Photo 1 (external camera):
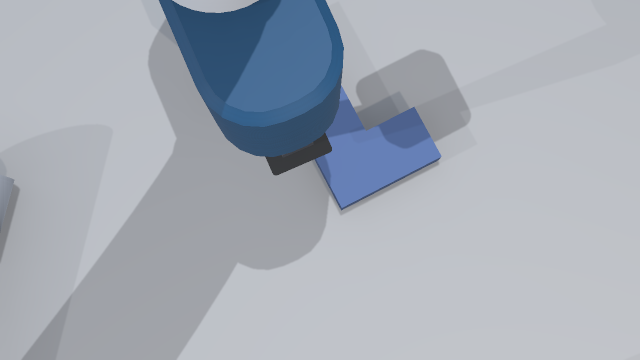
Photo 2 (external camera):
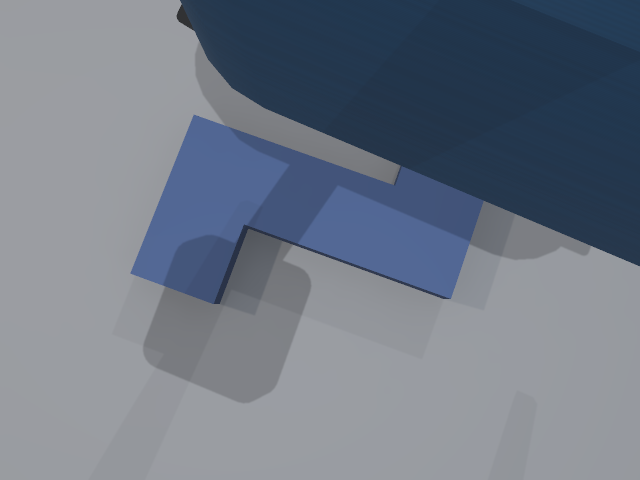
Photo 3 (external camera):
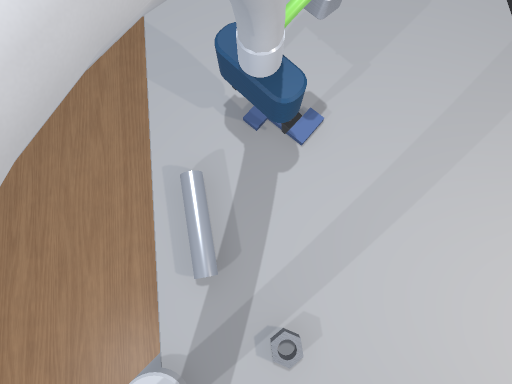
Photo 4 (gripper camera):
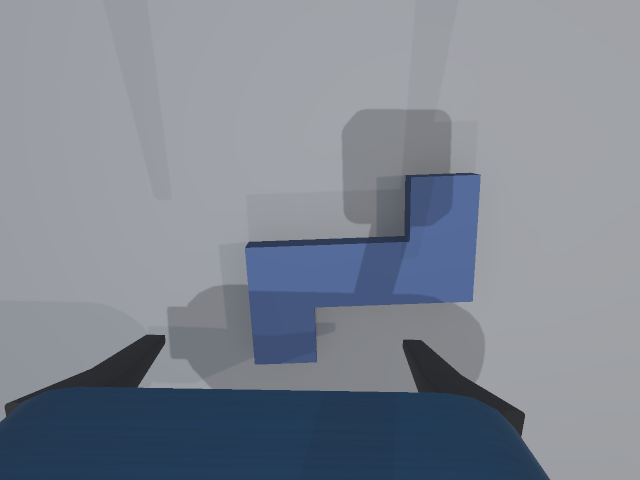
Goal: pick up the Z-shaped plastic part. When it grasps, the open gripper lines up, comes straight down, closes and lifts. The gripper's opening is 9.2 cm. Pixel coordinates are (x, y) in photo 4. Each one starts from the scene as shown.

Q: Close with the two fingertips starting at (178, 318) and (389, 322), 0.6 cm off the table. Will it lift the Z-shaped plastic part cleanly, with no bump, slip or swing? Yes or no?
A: Yes

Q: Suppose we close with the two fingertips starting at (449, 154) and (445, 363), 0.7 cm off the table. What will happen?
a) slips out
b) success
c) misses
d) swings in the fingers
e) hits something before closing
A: b

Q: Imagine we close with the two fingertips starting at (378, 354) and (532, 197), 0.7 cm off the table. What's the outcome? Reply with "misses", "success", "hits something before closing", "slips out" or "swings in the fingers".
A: slips out

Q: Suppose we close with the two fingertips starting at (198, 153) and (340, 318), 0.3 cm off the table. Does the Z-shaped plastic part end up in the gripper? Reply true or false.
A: true

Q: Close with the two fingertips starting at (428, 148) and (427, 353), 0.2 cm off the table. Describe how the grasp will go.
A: It's held firmly, and lifts cleanly.

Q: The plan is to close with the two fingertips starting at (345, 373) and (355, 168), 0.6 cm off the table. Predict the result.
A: It's held firmly, and lifts cleanly.

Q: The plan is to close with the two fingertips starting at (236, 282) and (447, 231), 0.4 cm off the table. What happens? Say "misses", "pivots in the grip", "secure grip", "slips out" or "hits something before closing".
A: hits something before closing

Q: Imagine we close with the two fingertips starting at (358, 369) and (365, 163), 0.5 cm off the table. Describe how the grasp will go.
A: It's held firmly, and lifts cleanly.
